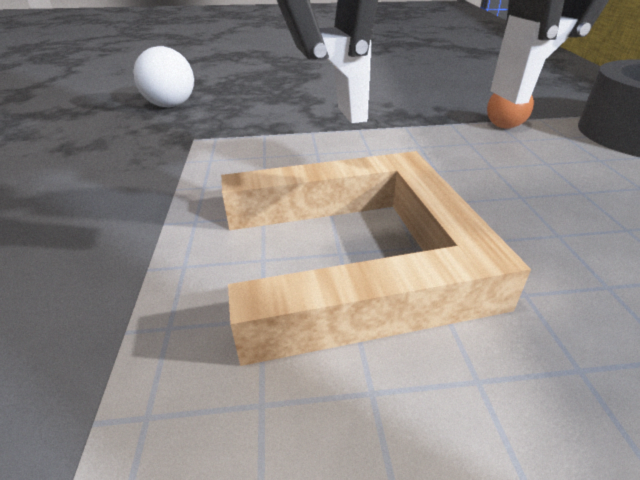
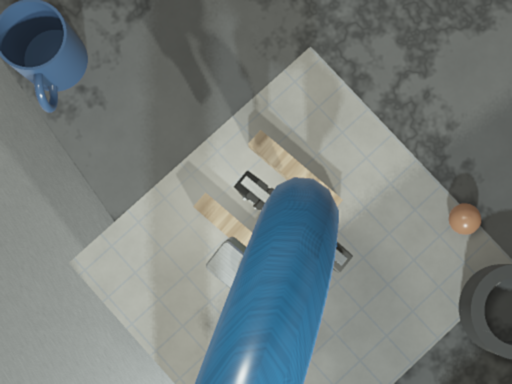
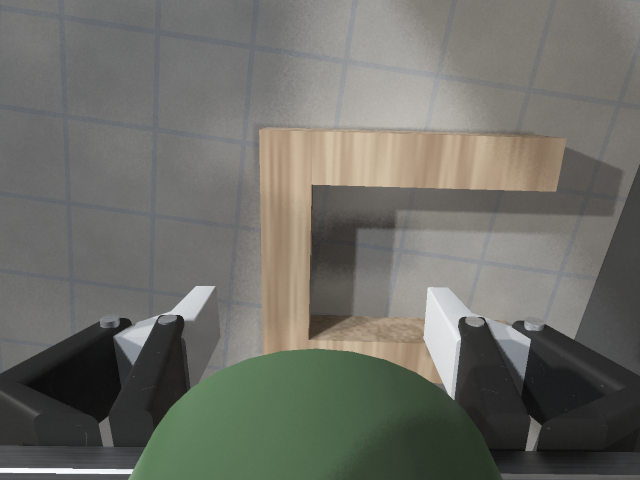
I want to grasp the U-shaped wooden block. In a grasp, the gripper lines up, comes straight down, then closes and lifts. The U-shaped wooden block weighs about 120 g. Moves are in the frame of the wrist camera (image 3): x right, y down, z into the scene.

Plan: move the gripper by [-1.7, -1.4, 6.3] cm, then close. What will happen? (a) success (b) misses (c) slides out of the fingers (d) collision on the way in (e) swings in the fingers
a

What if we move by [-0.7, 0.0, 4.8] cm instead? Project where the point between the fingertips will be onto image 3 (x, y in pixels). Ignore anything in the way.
[304, 294]
